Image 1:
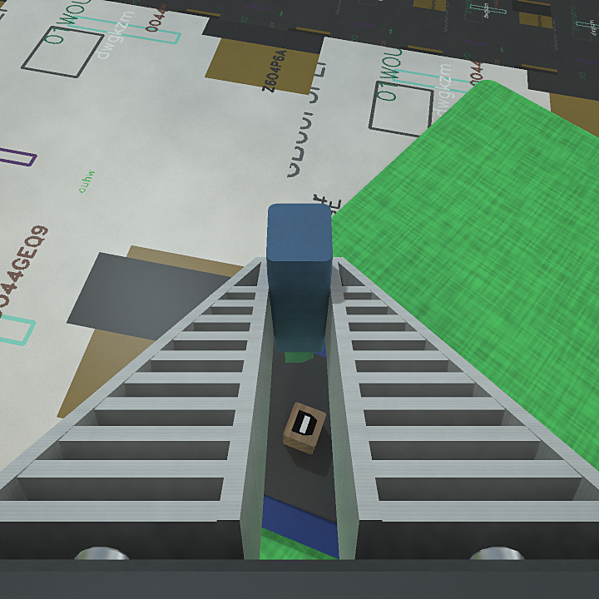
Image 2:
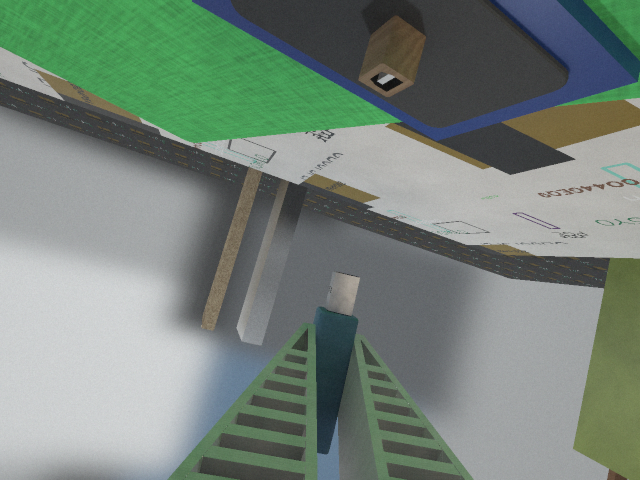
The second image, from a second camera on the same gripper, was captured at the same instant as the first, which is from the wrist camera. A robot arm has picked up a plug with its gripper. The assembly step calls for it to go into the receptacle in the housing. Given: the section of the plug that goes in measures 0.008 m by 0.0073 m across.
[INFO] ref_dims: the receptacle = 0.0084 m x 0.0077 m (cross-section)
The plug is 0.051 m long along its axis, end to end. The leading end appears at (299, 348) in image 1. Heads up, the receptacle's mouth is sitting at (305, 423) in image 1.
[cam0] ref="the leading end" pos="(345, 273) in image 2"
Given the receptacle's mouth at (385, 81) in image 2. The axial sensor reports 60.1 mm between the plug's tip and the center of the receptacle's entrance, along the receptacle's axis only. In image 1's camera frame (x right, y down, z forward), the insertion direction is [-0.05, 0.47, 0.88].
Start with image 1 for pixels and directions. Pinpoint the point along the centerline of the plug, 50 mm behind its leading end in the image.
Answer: (299, 233)

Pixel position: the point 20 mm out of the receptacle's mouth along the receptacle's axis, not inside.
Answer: (308, 409)

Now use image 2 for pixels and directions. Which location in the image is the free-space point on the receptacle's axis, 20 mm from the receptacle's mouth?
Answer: (368, 141)

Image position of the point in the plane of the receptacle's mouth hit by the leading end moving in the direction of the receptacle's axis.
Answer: (394, 94)

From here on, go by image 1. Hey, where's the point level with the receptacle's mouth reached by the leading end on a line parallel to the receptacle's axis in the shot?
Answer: (291, 409)

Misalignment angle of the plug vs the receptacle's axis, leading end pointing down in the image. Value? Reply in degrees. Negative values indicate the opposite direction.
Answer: +1

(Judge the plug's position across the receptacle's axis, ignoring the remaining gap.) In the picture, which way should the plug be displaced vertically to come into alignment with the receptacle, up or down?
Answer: Down

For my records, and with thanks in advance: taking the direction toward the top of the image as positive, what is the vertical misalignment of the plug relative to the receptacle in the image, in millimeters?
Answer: +5.4 mm

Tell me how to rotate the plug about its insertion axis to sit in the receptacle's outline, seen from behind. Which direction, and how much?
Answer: Clockwise, 20 degrees

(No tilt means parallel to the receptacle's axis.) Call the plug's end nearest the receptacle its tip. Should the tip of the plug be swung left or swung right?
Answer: It should be swung left.

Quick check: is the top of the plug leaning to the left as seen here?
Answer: Yes.

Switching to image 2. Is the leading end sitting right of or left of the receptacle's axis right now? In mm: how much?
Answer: right, 4.0 mm

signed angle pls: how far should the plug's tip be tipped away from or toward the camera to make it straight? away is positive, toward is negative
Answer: +2°

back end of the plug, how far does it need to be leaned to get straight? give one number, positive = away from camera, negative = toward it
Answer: -2°
